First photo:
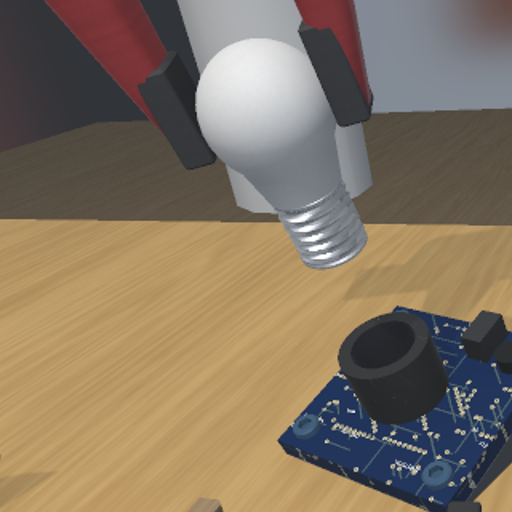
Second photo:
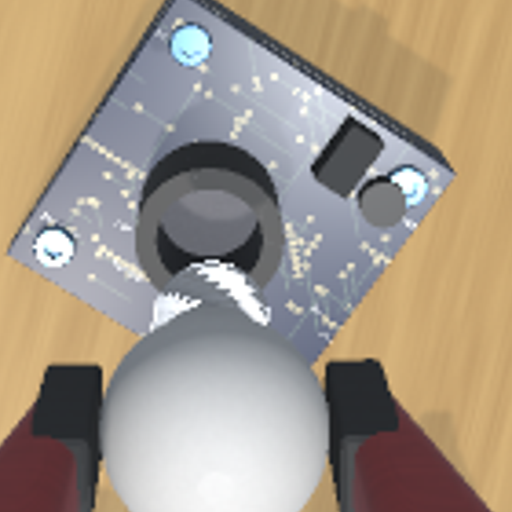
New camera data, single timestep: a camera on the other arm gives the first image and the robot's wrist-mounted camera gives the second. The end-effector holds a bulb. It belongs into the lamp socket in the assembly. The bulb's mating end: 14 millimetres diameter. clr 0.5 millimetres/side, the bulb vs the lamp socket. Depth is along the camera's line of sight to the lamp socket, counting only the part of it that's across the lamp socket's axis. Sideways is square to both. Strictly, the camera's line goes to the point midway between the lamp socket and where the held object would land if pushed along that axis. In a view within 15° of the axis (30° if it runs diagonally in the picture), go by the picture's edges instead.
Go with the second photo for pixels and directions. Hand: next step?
It's lined up and straight, so guide it straight in.
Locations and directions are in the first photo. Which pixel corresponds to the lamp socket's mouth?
(382, 344)
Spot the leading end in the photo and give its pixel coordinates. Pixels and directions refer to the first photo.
(335, 248)
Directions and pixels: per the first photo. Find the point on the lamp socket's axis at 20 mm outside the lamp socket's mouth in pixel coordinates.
(347, 273)
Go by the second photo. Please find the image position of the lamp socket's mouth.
(209, 240)
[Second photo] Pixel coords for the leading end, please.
(211, 313)
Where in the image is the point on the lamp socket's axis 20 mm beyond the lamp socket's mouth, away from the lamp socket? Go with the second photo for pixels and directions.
(210, 294)
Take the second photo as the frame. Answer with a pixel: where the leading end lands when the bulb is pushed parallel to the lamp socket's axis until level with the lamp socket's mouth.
(210, 241)
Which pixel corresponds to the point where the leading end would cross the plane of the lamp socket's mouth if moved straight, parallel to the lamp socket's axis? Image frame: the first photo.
(383, 344)
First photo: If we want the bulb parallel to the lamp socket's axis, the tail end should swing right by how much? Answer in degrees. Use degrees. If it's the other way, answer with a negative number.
-0.1
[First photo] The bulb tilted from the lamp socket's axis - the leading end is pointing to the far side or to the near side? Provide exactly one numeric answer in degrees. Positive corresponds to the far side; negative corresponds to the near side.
0.2
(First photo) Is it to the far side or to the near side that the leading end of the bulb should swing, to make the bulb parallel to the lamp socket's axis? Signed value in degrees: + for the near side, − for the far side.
0.2
